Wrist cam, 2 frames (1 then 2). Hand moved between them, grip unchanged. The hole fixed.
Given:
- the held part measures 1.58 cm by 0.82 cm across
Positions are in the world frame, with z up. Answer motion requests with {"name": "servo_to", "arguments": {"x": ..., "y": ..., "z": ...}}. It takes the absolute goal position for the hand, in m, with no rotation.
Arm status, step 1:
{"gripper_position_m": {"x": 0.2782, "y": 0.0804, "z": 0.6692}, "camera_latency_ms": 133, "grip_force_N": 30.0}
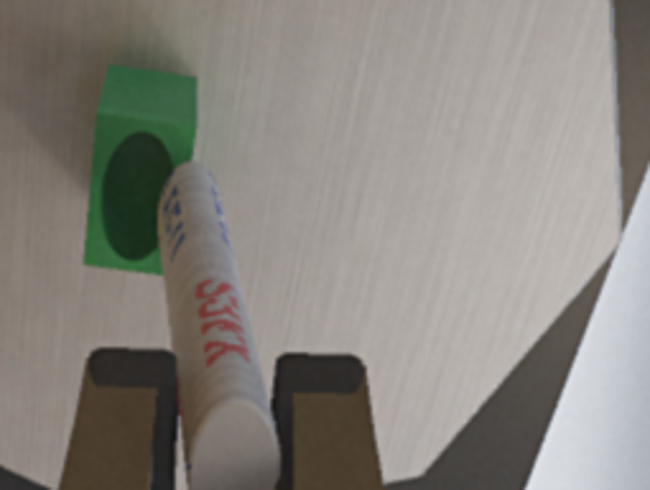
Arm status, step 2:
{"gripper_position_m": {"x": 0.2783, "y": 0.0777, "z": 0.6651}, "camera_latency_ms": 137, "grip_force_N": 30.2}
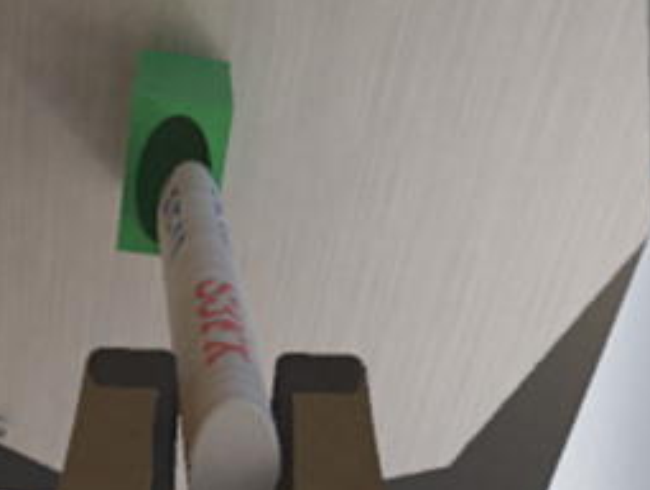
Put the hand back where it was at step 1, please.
{"name": "servo_to", "arguments": {"x": 0.2782, "y": 0.0804, "z": 0.6692}}
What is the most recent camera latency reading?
137 ms
